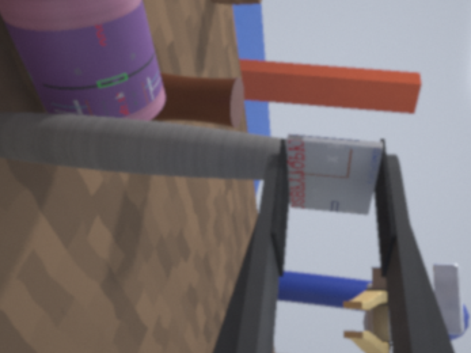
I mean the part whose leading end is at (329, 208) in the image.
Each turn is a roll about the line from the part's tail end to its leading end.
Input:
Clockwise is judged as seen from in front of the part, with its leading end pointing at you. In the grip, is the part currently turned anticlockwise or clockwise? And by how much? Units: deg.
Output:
Anticlockwise, 4 deg
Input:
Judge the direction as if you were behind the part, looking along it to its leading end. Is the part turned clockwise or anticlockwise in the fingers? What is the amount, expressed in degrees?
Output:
Clockwise, 4 deg
